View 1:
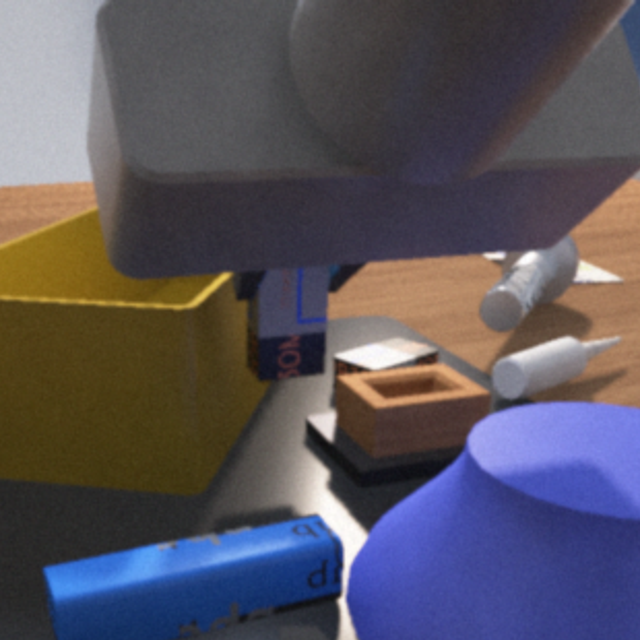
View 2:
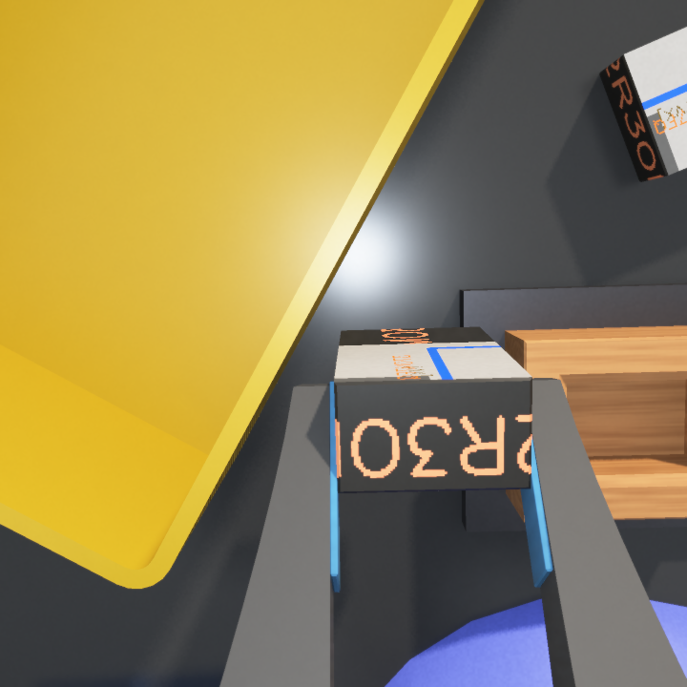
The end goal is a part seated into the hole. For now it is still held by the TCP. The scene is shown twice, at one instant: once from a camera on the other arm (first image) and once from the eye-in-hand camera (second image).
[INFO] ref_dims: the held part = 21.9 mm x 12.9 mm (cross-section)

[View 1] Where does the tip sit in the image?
(285, 371)
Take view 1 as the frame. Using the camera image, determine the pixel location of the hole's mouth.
(412, 384)
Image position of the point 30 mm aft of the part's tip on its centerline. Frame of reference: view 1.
(287, 278)
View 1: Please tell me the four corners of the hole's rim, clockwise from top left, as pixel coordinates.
(366, 380), (434, 372), (458, 387), (387, 396)
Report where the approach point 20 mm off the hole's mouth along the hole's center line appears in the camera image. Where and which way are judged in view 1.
(416, 323)
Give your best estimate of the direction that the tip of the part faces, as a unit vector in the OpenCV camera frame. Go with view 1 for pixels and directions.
[-0.02, 0.87, 0.50]
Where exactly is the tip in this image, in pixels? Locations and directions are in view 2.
(410, 368)
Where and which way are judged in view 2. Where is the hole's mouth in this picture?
(644, 430)
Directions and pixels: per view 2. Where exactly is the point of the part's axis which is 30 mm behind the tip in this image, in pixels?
(427, 418)
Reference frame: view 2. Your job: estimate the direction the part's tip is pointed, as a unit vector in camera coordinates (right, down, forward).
[0.01, -0.18, 0.98]
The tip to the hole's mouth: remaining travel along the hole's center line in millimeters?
4.8 mm
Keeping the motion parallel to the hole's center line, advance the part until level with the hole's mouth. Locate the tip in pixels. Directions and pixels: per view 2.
(408, 363)
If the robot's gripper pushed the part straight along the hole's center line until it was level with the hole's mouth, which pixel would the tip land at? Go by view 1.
(285, 385)
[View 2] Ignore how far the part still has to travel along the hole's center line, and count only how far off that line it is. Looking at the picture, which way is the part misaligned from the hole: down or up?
Up
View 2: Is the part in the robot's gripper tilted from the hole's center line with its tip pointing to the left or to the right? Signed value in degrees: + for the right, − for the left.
0
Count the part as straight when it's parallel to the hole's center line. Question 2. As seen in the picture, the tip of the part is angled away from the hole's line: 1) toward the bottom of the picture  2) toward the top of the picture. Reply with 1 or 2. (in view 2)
2
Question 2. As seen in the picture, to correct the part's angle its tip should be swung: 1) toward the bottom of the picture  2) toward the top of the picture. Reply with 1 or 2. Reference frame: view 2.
1
